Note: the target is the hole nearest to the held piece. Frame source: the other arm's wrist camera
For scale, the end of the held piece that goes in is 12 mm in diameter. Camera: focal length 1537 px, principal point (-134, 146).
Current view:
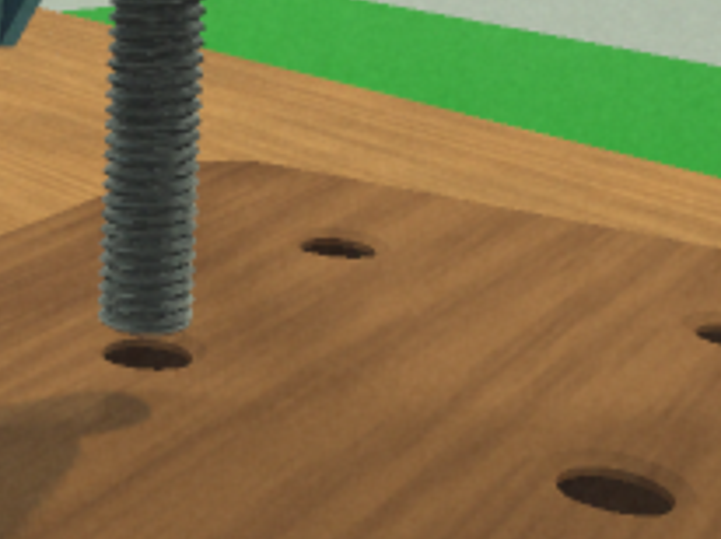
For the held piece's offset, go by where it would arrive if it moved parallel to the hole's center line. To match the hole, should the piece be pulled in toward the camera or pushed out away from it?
Pushed out
